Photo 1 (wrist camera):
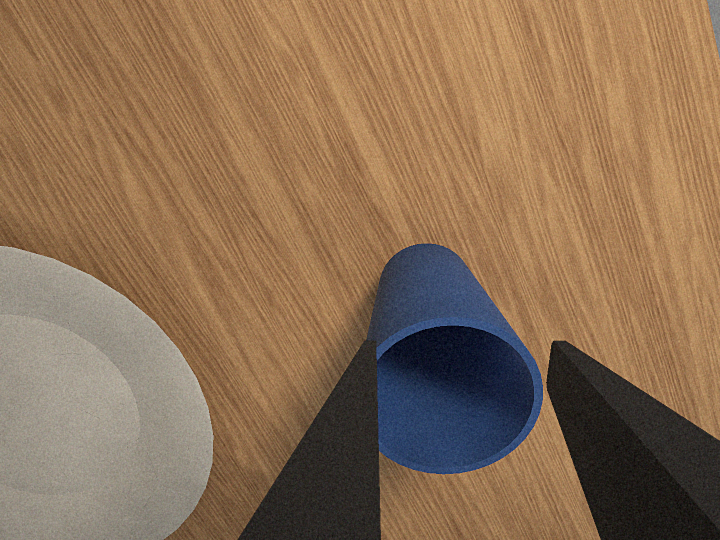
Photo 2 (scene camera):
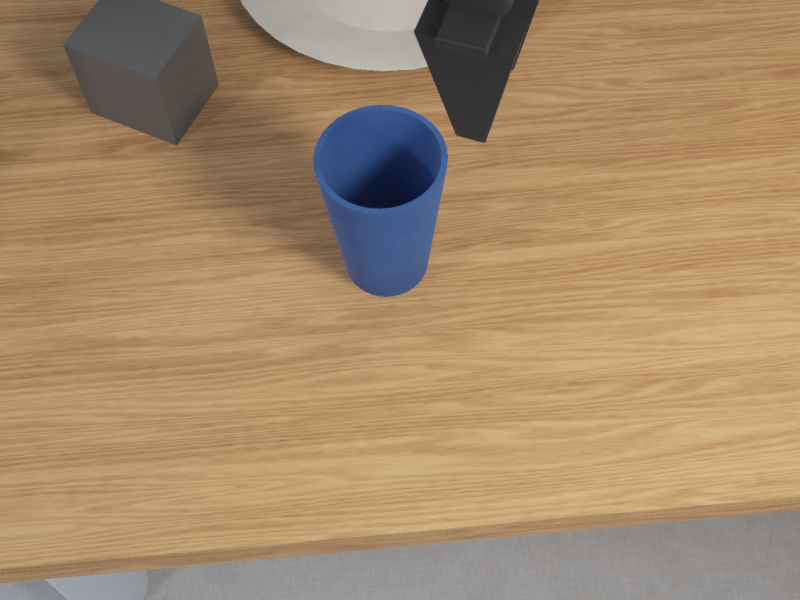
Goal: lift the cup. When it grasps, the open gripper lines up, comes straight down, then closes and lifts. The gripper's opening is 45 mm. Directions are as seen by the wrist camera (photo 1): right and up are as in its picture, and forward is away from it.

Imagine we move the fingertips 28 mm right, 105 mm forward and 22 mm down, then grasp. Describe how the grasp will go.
It's held firmly, and lifts cleanly.

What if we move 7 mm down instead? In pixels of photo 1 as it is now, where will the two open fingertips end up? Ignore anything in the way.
[376, 390] and [548, 390]

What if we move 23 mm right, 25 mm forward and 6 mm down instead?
[449, 370] and [598, 370]

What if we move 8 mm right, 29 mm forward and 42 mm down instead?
[397, 482] and [542, 482]

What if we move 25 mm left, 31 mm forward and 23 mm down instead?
[293, 420] and [436, 420]

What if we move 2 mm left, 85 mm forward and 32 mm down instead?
[365, 409] and [476, 409]

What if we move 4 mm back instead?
[376, 365] and [553, 365]

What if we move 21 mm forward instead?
[374, 351] and [526, 351]

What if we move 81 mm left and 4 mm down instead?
[66, 376] and [237, 376]
